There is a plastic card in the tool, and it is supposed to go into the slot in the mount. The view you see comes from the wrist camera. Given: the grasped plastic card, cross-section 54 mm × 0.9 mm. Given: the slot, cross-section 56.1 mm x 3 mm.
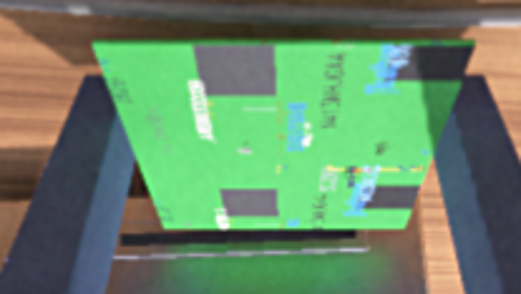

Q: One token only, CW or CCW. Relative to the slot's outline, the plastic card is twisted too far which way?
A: CW
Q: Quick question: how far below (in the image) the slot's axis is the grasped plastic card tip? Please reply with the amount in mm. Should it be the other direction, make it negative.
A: 0
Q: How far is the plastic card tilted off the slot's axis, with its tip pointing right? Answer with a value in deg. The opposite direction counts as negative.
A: 2.1
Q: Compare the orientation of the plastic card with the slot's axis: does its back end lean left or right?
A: left
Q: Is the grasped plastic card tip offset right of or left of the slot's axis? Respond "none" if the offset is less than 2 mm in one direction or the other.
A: right
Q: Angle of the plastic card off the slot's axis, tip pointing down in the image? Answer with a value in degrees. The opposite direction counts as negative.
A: 4.3
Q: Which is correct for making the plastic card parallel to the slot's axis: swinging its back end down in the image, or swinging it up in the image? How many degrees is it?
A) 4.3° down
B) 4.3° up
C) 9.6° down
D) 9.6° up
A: A
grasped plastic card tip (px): [284, 227]
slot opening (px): [238, 236]
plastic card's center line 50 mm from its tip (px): [284, 141]
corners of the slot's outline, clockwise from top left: [119, 233], [355, 226], [356, 238], [119, 246]
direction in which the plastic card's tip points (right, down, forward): [0.00, 0.54, 0.84]
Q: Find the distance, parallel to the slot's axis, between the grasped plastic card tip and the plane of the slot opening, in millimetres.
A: Hard to tell from nearly end-on: probably 0 to 15 mm. A look from the side would settle it.
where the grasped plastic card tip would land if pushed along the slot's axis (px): [282, 238]
